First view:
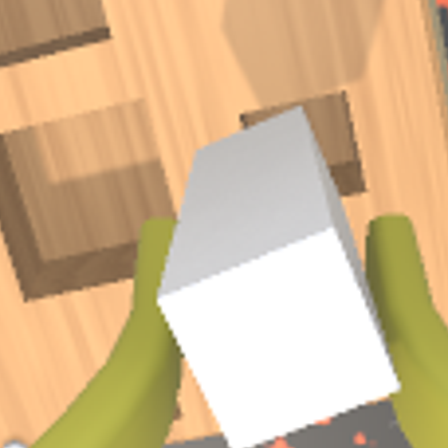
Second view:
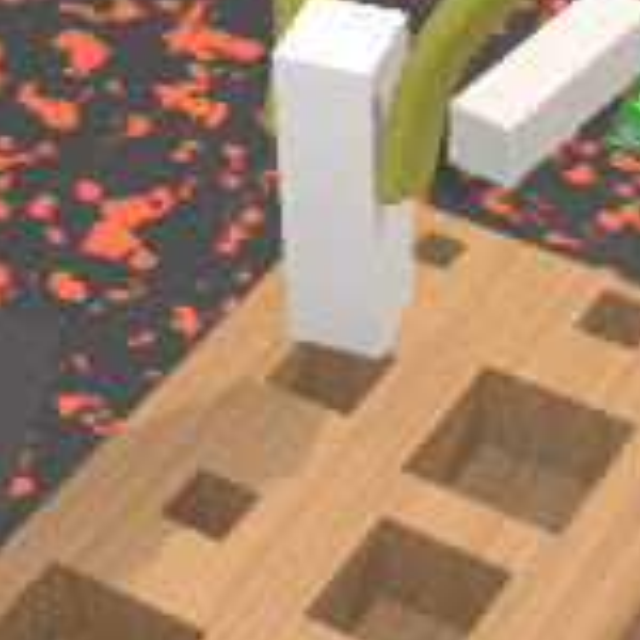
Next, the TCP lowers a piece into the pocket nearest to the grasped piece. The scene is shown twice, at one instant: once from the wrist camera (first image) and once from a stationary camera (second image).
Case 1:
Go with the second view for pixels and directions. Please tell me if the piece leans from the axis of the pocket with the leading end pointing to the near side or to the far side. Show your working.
If it were straight, the piece would be seen about 49° from end-on
It's seen about 46° from end-on
Its tail end leans 49 - 46 = 3° to the near side, so its leading end points to the far side
So: Far side
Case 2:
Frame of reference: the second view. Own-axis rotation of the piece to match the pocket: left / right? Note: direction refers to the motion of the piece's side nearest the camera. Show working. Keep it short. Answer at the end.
Across its leading end, its midline runs from [306, 304] to [397, 326]
Matched to the pocket, that would run from [310, 299] to [393, 332]
So it's rolled about 10° right
So: Left
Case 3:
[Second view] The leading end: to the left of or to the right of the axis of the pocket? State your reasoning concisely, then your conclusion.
Leading end at [351, 315], pocket at [331, 369]
Gap along the axis ≈ 17.7 mm
Pushed straight in, it lands at [351, 388]
Its miss has a component of 20.1 px right
Scale that way ≈ 5.26 px/mm
Offset = 20.1 / 5.26 = 3.8 mm
So: Right
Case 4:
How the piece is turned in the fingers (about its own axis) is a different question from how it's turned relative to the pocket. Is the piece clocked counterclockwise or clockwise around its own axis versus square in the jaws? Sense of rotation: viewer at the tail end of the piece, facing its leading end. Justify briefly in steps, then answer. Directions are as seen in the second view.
Across its leading end, its midline runs from [306, 304] to [397, 326]
Square in the fingers, that would run from [317, 293] to [387, 338]
So it's rolled about 23° counterclockwise
So: Counterclockwise
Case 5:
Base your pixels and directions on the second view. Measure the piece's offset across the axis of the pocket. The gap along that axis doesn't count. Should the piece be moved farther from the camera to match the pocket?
Yes
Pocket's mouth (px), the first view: [303, 153]
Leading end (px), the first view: [270, 178]
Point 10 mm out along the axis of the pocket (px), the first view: [307, 170]
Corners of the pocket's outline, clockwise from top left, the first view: [238, 114], [346, 90], [367, 192], [262, 214]
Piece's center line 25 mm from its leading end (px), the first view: [273, 222]
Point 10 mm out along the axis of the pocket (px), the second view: [331, 328]
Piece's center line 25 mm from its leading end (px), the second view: [347, 214]
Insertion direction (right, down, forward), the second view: [-0.02, 0.87, 0.49]
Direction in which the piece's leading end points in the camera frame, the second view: [0.01, 0.84, 0.54]
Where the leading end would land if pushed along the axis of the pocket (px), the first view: [267, 147]
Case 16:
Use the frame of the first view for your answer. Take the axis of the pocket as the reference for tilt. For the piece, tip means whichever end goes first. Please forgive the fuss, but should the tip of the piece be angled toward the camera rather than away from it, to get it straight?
Yes
